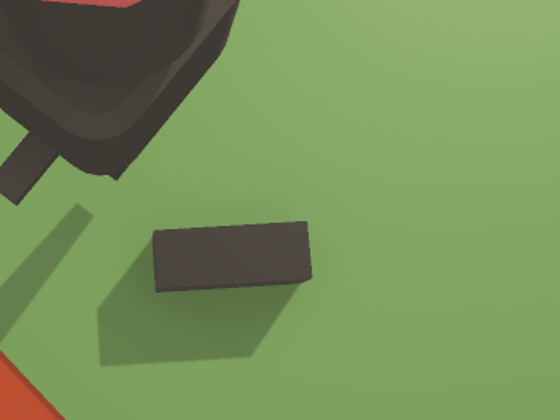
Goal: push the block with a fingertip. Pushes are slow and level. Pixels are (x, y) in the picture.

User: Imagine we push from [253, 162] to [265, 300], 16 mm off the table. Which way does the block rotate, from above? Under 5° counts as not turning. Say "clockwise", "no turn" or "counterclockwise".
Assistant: clockwise
